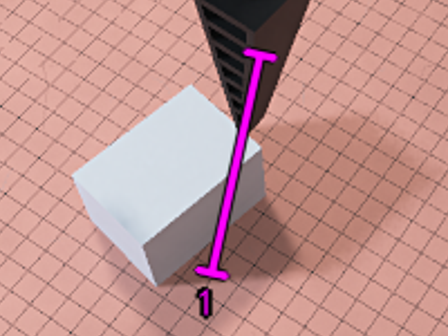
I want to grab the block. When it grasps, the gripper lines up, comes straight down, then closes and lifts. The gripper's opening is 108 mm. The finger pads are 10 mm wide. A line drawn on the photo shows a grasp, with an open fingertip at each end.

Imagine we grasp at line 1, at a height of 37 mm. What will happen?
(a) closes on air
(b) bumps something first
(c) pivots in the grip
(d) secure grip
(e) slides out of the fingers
e
